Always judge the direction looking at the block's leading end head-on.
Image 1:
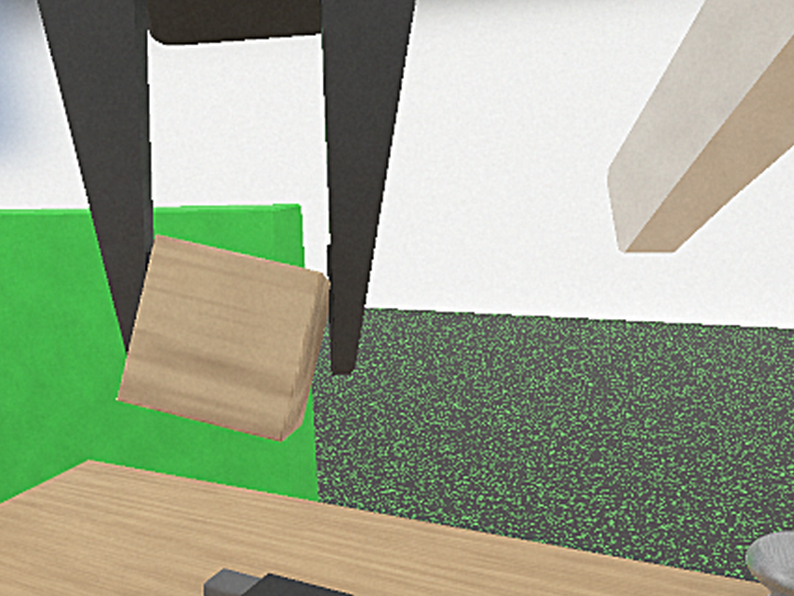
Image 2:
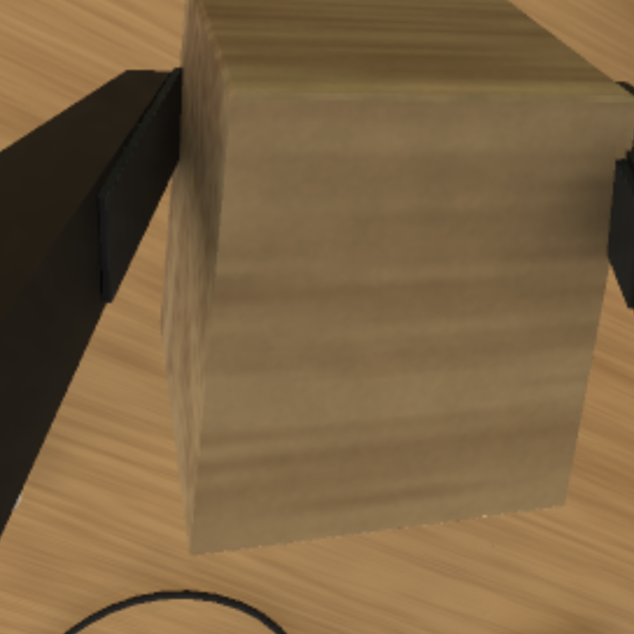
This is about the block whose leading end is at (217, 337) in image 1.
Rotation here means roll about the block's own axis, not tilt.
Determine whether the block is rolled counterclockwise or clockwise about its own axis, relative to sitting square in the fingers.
clockwise
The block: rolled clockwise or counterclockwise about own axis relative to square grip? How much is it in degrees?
clockwise, 16°
